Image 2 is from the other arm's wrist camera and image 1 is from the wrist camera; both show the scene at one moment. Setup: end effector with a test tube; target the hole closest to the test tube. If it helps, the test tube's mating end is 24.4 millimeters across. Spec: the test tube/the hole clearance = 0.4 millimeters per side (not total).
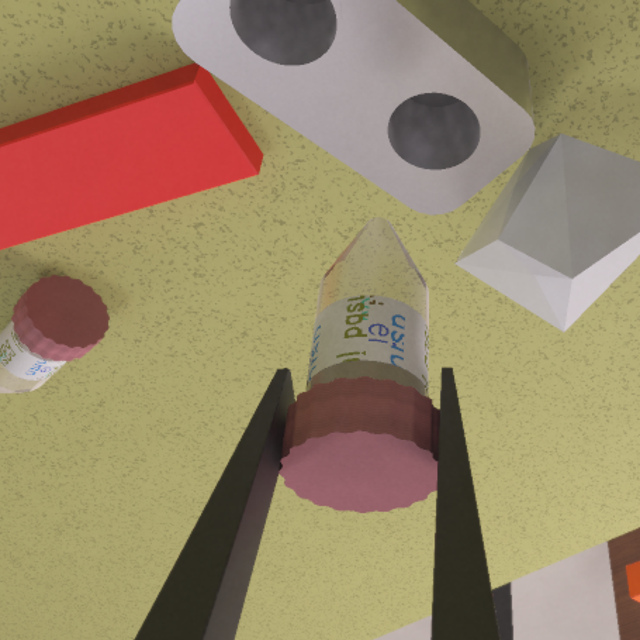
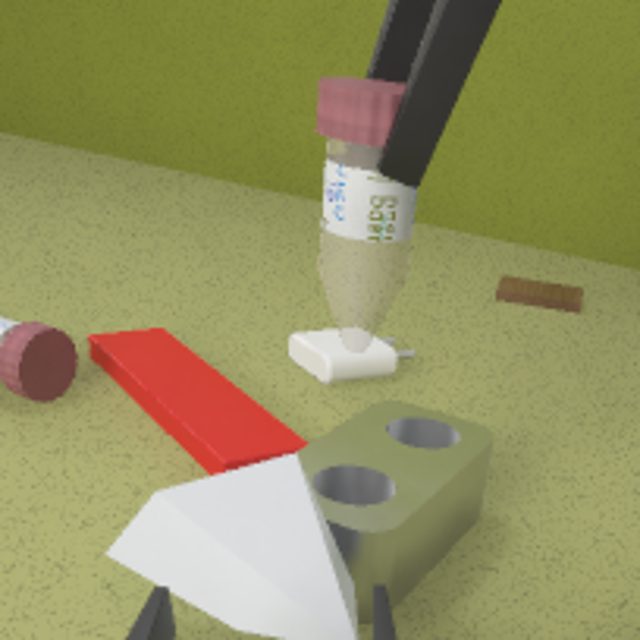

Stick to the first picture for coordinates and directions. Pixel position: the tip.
(379, 226)

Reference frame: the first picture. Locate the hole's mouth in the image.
(434, 132)

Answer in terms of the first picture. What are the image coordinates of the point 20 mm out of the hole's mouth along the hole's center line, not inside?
(432, 181)

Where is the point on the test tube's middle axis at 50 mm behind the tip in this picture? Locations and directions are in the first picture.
(367, 398)

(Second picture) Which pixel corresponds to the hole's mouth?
(354, 484)

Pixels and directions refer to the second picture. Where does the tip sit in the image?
(355, 349)

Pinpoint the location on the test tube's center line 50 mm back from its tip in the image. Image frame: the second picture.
(373, 162)

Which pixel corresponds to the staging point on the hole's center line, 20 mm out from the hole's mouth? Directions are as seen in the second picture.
(360, 422)

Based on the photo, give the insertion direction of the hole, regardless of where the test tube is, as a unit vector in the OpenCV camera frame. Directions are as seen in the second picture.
[-0.11, 0.85, 0.52]

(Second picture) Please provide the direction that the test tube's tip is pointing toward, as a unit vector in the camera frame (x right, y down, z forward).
[-0.11, 0.84, 0.53]

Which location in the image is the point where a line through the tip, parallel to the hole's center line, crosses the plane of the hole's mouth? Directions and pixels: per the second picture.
(344, 465)

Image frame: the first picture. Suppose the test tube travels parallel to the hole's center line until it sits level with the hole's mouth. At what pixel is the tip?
(387, 132)

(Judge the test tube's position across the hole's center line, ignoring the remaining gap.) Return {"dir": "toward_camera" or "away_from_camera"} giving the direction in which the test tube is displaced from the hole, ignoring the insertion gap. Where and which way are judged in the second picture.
{"dir": "away_from_camera"}

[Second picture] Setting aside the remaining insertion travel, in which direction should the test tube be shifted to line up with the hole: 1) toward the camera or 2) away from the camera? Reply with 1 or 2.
1

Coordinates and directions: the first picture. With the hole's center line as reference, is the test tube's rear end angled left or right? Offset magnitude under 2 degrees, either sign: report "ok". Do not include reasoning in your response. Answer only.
ok

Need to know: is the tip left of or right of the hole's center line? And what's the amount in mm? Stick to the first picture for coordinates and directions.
Left, 12.6 mm

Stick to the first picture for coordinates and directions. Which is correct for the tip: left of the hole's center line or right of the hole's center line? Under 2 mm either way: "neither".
Left
